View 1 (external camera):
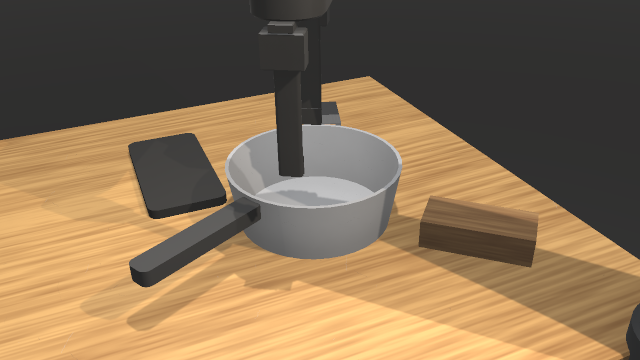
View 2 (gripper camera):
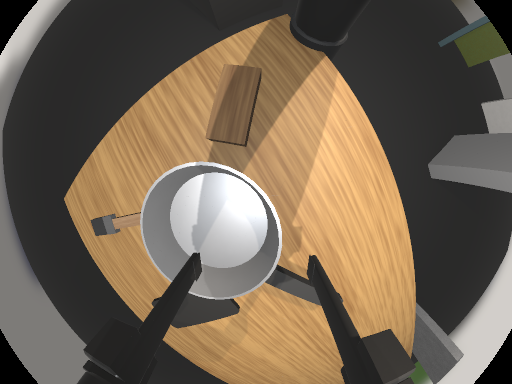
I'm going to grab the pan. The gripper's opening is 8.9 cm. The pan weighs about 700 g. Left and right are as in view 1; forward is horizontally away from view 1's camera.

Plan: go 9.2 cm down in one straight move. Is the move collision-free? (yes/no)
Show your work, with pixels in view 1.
Path of the gripper's tip: [302, 147] to [305, 238]
Height above the table: 10.2 cm to 1.0 cm
Nothing is in the way.
Answer: yes
